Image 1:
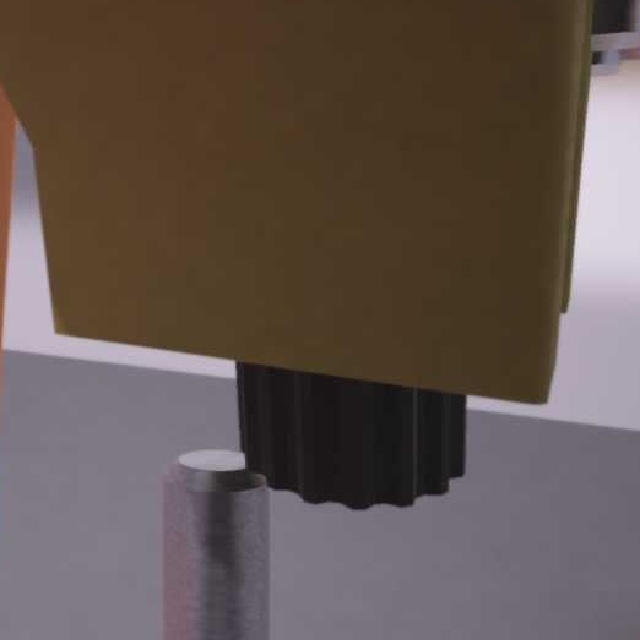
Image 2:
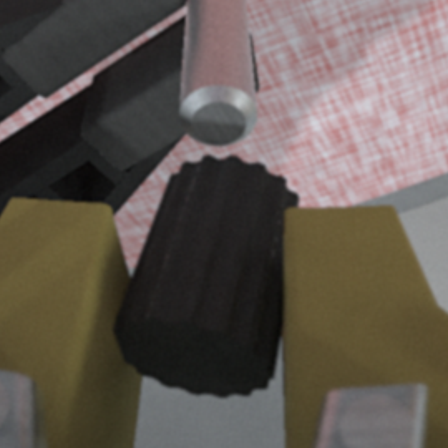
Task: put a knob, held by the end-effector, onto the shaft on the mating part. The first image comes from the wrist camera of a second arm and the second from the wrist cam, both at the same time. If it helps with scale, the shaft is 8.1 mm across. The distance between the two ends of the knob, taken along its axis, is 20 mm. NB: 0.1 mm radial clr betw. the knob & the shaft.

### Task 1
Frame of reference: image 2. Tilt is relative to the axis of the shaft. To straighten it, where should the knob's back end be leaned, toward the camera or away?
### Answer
It should be leaned toward the camera.

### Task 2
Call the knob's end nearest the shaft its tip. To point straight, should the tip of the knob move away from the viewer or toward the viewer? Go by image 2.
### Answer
away

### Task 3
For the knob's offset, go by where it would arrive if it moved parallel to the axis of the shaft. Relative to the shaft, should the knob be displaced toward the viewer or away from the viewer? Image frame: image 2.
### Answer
Toward the viewer

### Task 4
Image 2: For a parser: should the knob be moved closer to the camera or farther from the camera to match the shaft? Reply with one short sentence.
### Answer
It should be moved closer to the camera.

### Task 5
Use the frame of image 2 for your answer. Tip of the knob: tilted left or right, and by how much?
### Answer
Right by 13°

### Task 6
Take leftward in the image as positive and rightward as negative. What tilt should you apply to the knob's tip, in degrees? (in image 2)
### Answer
13°

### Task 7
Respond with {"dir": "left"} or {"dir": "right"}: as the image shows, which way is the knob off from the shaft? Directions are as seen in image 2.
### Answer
{"dir": "right"}

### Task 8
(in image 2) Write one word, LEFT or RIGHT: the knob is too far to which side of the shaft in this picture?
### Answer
RIGHT

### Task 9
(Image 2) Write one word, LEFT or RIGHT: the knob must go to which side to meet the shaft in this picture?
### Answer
LEFT
